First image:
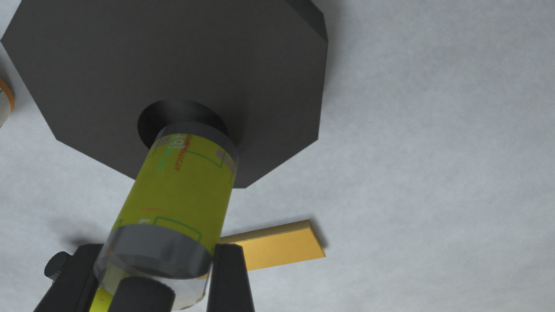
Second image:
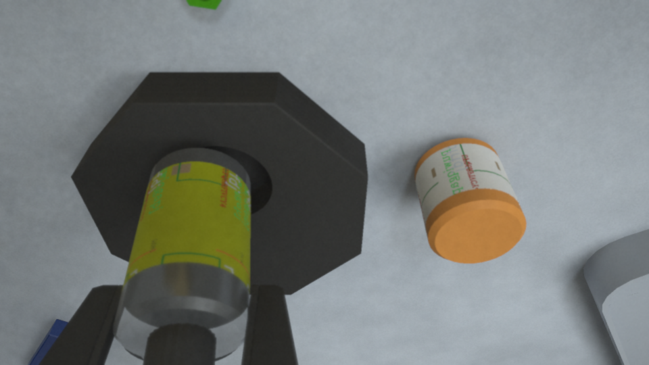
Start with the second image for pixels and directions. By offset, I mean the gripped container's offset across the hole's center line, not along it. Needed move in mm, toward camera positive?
-2.6 mm
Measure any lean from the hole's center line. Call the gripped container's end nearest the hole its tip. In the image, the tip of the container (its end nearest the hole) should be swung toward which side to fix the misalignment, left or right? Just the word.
right
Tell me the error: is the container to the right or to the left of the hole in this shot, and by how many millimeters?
To the left, 7.0 millimeters
